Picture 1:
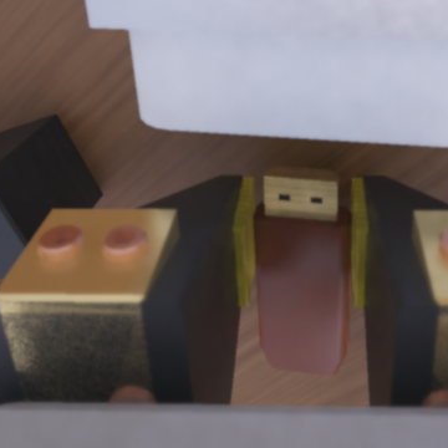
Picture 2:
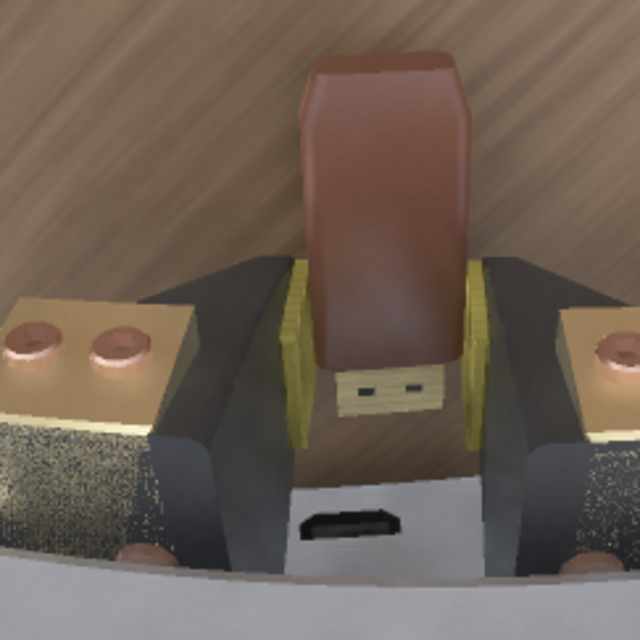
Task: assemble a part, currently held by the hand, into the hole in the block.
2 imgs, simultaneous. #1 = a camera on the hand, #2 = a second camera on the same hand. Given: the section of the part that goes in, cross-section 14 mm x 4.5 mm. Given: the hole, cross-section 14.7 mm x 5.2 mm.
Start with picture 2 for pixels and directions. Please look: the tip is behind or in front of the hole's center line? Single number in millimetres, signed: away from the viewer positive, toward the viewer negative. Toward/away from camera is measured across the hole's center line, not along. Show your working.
Picture 2: tip at [389, 403], hole at [349, 524]
Picture 1: tip at [302, 173], hole at [334, 81]
Let g be the gap along the axis, d the offset away from picture 2's camera, and s the offset to the right in picture 2
s ≈ 6.1 mm
In picture 2 it looks 16.4 mm out along the axis: 0.66 g + 0.75 d - 0.02 s = 16.4
In picture 1 it looks 17.6 mm out along the axis: 0.92 g - 0.4 d - 0.02 s = 17.6
Solving: g = 20.9 mm, d = 3.7 mm
So: 3.7

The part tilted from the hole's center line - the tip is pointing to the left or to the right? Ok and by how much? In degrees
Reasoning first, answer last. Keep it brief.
Tip at [389, 403]
30 mm back along its center line: [386, 213]
If it were straight, that would be at [386, 213]
The difference has a component of 0.0 px to the right
At about 8.44 px/mm, that's 0.0 / 8.44 = 0.0 mm
Its back end leans asin(0.0 / 30) = 0° that way
So: 0 degrees
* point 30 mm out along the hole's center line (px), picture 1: [332, 226]
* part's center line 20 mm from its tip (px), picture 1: [303, 257]
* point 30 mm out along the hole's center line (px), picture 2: [341, 370]
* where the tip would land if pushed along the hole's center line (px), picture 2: [390, 505]
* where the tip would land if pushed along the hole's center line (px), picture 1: [300, 72]
